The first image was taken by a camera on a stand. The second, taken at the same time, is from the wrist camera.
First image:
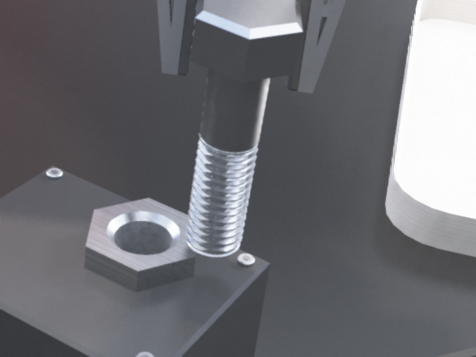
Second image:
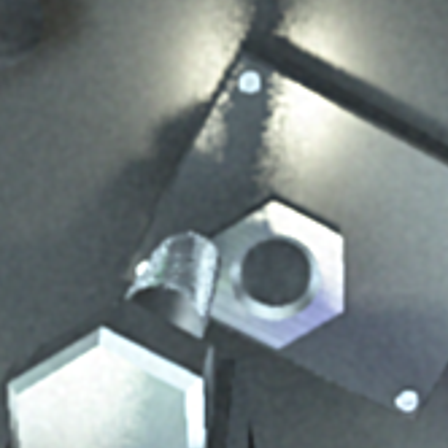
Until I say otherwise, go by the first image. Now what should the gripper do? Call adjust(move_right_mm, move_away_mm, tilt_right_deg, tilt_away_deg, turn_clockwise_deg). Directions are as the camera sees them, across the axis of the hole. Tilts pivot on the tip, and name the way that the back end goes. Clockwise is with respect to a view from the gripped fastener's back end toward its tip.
adjust(-19.8, 4.0, -1, 3, 0)
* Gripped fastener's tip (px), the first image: (212, 241)
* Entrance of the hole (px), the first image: (143, 232)
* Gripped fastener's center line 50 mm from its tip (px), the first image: (236, 88)
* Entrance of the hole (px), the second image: (275, 276)
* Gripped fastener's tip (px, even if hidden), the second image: (187, 265)
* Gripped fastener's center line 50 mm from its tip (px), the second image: (141, 362)
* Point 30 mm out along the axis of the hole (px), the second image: (274, 335)
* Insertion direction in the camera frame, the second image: [-0.02, -0.15, 0.99]
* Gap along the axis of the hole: 2.2 mm
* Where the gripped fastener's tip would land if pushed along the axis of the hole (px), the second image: (188, 262)
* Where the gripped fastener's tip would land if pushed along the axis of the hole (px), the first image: (212, 247)
